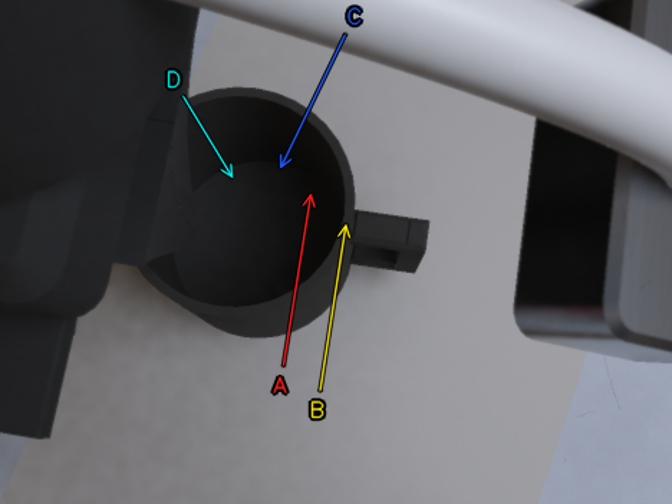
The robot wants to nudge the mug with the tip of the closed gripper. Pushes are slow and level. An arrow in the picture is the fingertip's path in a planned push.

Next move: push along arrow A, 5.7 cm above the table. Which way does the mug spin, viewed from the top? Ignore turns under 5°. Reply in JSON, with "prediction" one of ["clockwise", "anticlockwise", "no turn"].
{"prediction": "anticlockwise"}
